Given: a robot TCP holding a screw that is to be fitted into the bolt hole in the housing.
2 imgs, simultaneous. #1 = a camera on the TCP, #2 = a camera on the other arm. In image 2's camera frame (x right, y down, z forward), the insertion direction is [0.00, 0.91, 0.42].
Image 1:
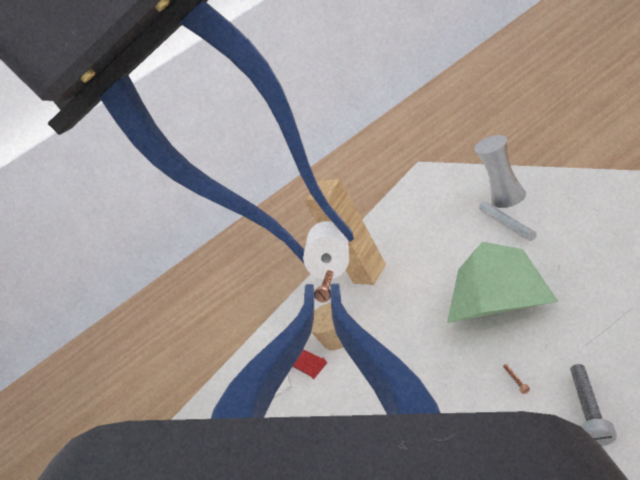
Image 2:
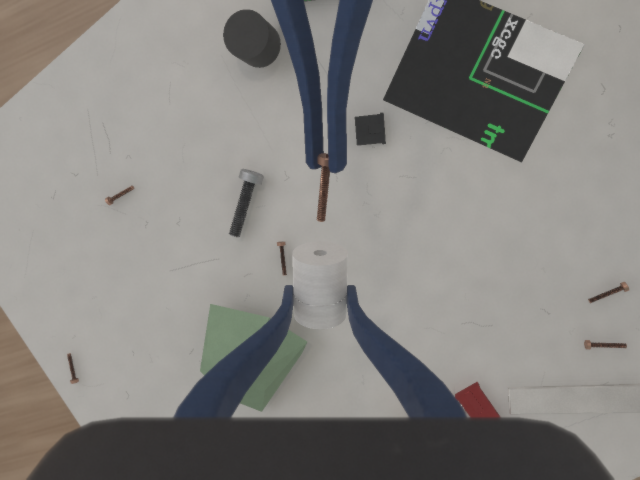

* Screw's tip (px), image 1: (329, 273)
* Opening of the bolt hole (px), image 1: (326, 258)
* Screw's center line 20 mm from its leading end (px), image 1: (322, 293)
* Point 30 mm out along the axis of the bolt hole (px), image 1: (324, 286)
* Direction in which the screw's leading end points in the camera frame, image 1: [0.14, -0.29, 0.95]
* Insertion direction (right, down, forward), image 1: [0.03, -0.29, 0.96]
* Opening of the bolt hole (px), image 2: (320, 252)
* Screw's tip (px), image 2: (320, 220)
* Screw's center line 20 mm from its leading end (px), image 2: (326, 161)
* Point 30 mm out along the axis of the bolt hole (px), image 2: (320, 164)
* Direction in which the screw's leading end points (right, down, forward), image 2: [-0.09, 0.88, 0.47]
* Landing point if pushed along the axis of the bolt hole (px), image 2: (320, 249)
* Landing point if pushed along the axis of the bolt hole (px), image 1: (330, 264)

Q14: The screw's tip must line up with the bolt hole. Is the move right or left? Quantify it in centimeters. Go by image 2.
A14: Left, 0.03 cm

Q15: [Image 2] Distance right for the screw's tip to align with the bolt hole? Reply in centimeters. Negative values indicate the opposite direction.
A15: -0.03

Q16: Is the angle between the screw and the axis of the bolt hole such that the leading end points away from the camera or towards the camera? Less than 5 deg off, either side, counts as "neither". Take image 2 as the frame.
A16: neither

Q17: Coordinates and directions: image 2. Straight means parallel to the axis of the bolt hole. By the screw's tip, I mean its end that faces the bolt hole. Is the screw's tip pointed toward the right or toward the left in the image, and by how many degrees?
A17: Toward the left, 5°

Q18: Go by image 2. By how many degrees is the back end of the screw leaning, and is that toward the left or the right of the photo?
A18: 5°, toward the right.

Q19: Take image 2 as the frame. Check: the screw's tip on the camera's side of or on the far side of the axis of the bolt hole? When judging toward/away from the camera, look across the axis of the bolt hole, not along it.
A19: Far side

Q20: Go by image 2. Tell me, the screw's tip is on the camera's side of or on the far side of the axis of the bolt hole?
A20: Far side
